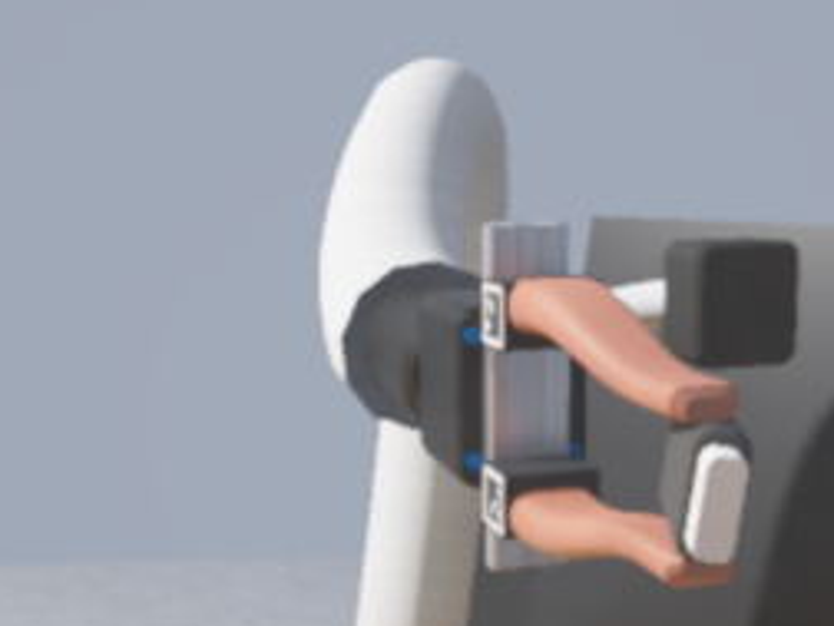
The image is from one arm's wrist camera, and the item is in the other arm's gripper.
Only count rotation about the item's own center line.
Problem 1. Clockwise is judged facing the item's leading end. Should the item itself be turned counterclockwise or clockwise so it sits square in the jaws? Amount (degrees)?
Counterclockwise, 9°
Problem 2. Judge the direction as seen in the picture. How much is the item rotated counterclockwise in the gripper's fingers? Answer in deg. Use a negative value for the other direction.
-9
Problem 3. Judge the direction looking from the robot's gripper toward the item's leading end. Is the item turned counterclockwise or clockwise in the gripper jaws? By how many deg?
Counterclockwise, 9°
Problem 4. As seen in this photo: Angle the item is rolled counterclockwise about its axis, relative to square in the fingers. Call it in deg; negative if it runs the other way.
-9
